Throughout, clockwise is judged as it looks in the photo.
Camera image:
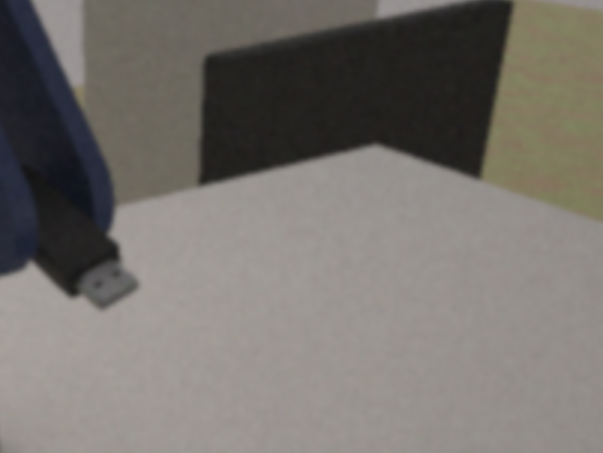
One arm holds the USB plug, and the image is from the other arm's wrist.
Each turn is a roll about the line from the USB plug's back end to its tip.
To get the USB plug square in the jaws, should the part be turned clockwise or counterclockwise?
Clockwise
